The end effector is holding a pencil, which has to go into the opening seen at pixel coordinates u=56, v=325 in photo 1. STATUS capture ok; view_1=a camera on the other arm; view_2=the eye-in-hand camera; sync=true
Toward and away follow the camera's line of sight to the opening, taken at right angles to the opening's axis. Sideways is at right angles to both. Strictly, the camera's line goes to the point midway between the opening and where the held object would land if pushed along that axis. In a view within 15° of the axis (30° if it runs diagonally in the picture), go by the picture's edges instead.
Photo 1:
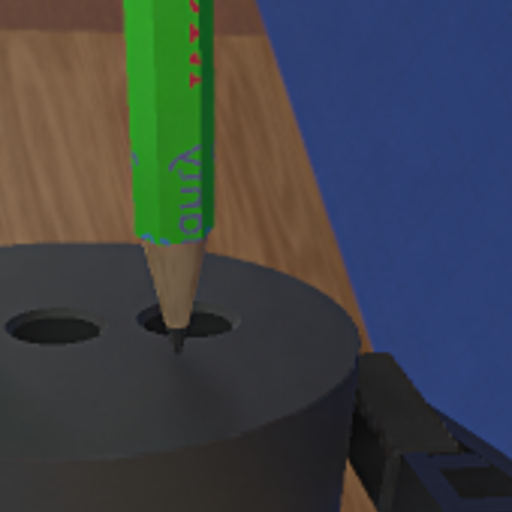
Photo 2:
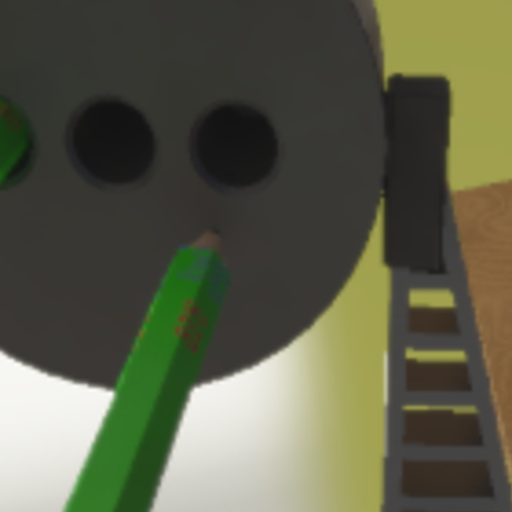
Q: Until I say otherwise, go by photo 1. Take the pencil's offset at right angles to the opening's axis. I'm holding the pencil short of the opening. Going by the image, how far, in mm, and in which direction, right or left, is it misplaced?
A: 13 mm, right
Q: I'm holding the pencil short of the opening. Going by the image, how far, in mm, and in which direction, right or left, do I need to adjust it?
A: 13 mm, left
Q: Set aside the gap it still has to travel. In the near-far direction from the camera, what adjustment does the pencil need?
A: Move it farther from the camera.
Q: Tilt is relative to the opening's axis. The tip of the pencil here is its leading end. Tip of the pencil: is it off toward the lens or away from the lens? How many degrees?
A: Away from the lens, 4.9°
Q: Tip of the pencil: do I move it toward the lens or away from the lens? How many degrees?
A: Toward the lens, 4.9°
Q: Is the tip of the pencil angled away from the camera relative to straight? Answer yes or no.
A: yes
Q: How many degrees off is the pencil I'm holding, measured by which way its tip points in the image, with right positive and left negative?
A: 3.2°
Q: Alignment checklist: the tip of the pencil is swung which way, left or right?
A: right
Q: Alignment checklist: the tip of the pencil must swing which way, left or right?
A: left
